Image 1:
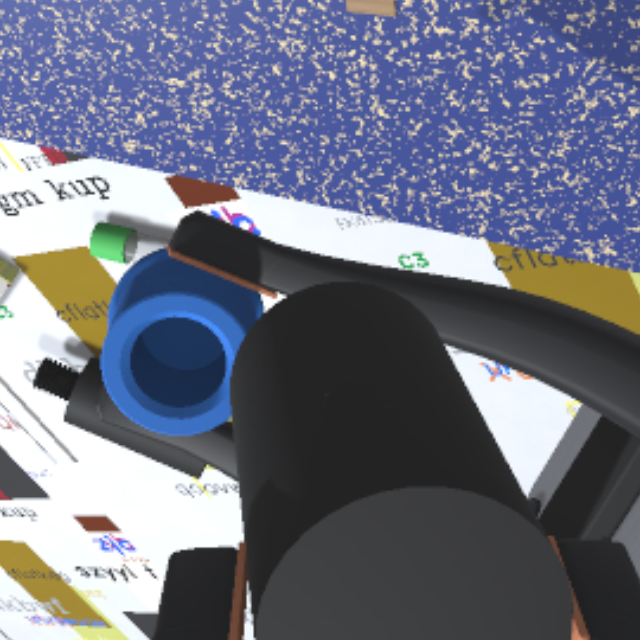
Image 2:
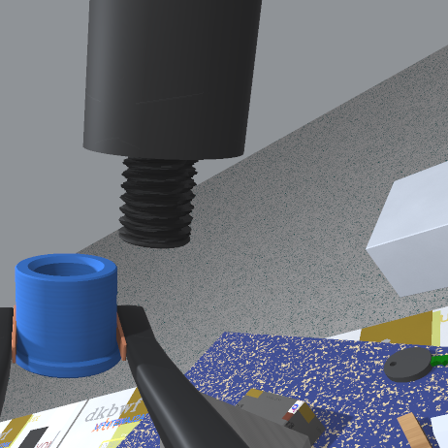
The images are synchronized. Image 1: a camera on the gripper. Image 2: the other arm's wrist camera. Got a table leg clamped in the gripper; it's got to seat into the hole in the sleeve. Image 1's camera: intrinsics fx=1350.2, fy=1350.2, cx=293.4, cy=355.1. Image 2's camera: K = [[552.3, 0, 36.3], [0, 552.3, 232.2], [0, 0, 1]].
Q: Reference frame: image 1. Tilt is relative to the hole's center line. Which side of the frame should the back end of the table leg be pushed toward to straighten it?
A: Left
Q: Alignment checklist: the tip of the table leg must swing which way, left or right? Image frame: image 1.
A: right
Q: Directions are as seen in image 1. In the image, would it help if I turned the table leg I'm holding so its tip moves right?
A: Yes
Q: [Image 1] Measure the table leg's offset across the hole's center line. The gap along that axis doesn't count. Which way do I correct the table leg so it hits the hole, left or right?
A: left
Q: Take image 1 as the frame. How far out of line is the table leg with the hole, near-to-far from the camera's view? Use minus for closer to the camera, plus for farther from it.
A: -10.0 mm
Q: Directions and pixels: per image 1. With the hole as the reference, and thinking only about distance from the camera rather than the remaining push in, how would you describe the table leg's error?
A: Closer to the camera than the target
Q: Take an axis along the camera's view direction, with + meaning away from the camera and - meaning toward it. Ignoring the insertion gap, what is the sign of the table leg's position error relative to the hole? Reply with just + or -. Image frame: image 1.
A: -
